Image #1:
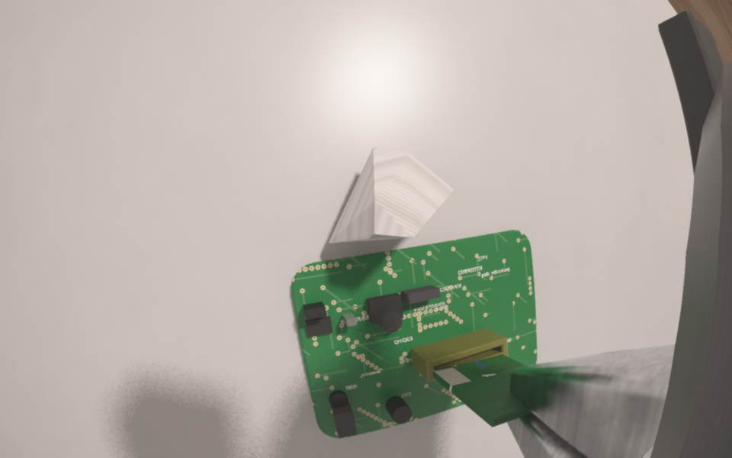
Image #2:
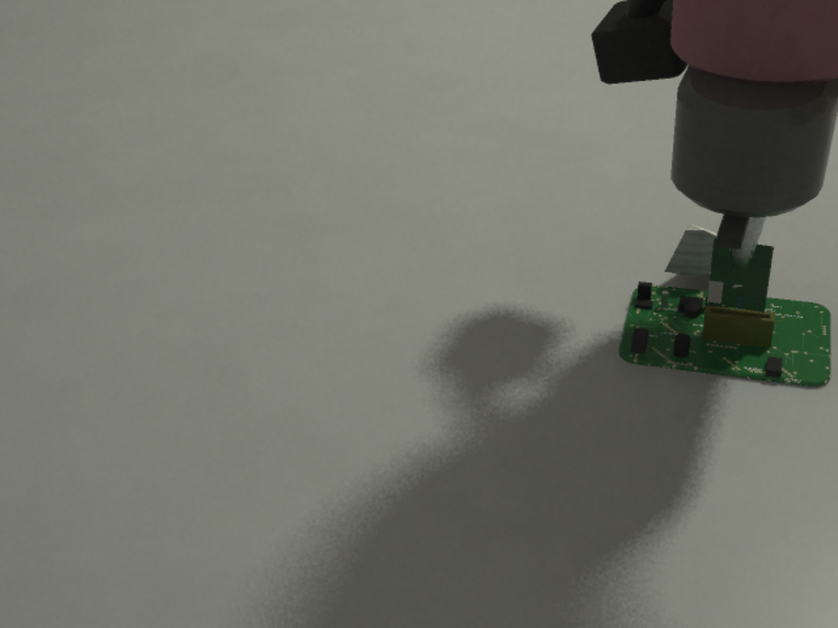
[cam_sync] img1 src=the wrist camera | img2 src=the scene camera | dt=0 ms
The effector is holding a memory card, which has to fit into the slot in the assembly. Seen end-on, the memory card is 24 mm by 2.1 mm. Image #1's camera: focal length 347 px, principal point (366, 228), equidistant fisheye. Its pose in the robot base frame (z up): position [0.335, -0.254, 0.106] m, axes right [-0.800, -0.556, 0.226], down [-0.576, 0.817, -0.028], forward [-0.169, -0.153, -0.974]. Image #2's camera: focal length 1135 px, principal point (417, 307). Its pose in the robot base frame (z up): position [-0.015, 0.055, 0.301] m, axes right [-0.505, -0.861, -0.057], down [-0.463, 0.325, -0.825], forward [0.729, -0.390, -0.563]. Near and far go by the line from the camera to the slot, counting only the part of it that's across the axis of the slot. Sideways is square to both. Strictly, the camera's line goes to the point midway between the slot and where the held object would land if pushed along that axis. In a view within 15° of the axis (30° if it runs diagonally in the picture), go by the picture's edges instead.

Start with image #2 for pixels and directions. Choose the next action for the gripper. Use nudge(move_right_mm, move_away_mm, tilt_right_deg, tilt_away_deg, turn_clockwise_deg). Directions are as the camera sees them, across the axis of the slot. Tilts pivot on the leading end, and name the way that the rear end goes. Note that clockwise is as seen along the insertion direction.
nudge(2.1, 0.2, 0, 0, -5)
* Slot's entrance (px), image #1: (470, 359)
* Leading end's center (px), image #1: (469, 365)
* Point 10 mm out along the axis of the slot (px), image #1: (487, 370)
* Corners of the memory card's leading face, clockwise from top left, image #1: (432, 369), (502, 353), (501, 360), (432, 376)
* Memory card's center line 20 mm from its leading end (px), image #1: (507, 389)
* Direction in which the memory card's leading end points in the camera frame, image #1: [-0.23, 0.02, 0.97]
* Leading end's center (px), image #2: (735, 307)
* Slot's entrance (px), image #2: (739, 312)
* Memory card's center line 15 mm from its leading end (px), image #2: (739, 277)
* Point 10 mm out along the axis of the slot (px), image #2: (742, 293)
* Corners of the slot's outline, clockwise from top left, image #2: (711, 308), (769, 314), (769, 317), (710, 311)
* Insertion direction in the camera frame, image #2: [0.06, 0.82, 0.56]
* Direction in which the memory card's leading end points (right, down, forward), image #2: [0.06, 0.82, 0.57]
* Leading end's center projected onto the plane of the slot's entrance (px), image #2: (735, 312)
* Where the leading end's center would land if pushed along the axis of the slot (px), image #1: (464, 362)

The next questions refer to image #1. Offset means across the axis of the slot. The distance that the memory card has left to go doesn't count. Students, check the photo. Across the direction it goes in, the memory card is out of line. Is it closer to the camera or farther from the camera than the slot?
Closer
